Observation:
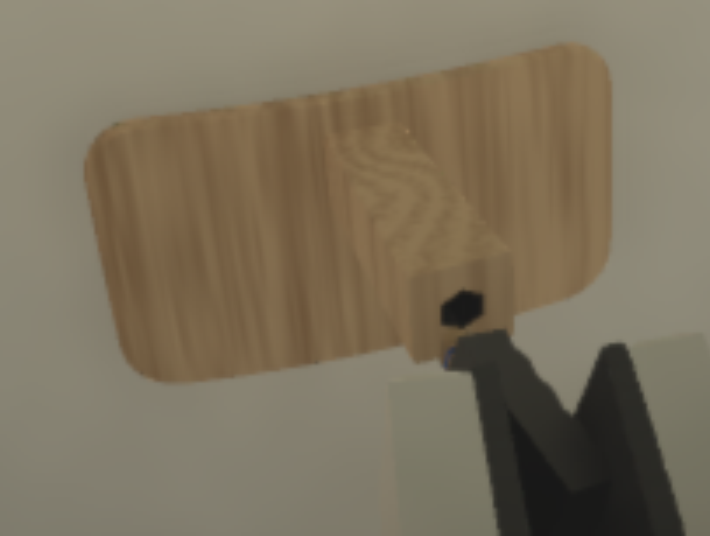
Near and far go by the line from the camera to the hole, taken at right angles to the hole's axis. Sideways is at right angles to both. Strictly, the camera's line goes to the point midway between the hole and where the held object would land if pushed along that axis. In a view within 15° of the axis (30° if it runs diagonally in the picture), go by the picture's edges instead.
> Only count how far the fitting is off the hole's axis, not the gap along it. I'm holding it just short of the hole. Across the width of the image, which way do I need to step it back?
To the right.
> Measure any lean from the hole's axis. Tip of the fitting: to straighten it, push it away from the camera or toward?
Away
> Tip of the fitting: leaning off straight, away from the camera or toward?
Toward
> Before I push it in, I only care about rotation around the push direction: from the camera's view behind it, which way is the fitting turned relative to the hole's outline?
Clockwise
